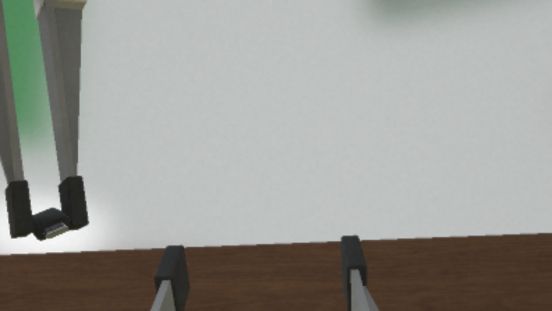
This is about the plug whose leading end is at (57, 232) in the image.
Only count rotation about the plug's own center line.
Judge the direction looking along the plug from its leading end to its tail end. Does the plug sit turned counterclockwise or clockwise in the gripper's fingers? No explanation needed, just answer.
counterclockwise
